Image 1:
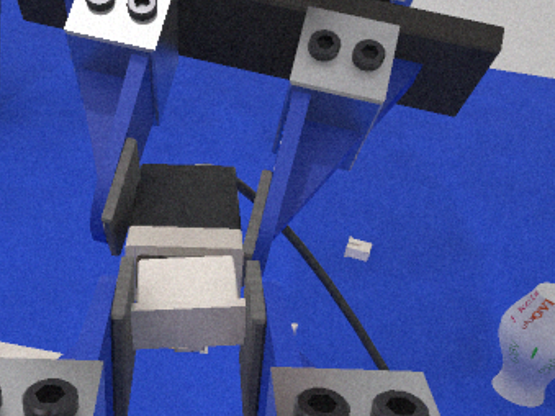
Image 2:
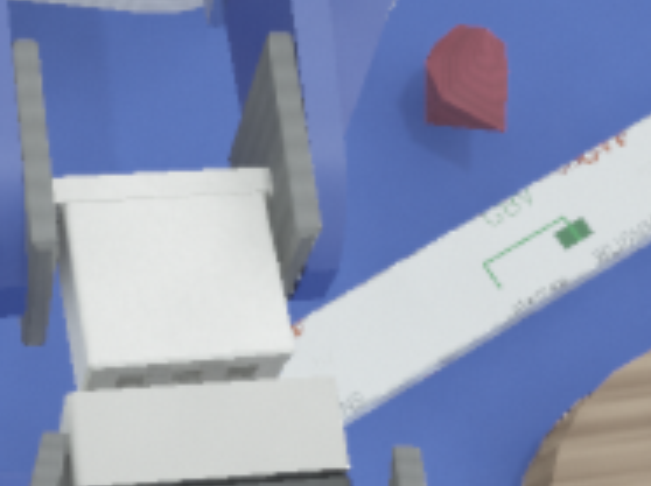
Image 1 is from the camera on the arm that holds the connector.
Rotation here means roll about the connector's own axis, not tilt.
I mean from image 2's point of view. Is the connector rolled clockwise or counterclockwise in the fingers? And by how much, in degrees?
4° clockwise
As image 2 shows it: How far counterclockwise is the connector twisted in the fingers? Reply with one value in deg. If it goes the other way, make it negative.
-4
